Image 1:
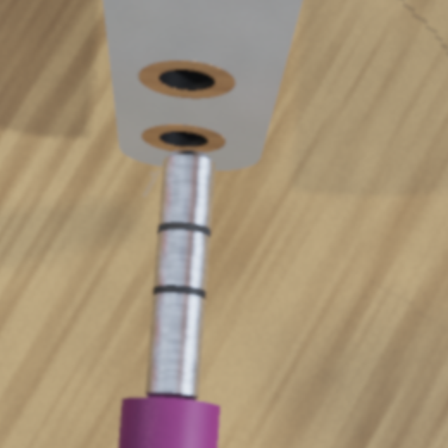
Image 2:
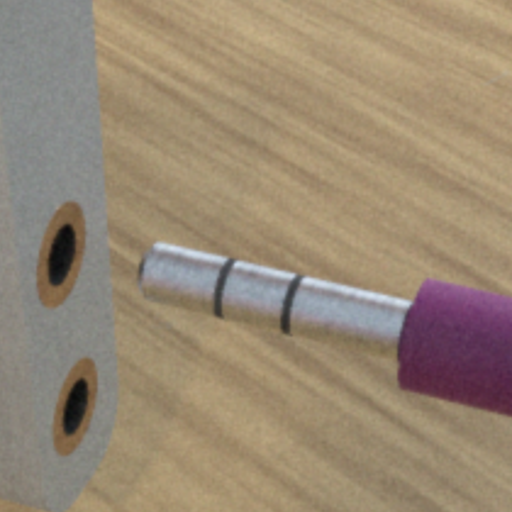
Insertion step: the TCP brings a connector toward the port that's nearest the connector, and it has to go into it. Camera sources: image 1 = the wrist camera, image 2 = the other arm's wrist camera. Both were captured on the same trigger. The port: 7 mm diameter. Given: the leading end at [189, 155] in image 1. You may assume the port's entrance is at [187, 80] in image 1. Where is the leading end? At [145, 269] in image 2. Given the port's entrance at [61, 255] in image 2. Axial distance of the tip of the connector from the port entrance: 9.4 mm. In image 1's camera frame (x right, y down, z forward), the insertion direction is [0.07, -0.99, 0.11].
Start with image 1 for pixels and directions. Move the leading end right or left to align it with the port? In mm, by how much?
1.0 mm left

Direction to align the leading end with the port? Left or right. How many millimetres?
1.0 mm left
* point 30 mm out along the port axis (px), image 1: [168, 324]
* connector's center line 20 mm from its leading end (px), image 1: [177, 319]
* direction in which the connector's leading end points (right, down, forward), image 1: [0.07, -0.99, 0.11]
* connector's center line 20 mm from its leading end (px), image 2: [323, 312]
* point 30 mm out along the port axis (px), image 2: [325, 318]
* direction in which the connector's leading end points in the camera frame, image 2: [-0.93, -0.25, 0.25]
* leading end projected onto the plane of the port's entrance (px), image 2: [65, 250]
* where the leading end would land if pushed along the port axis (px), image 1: [195, 80]
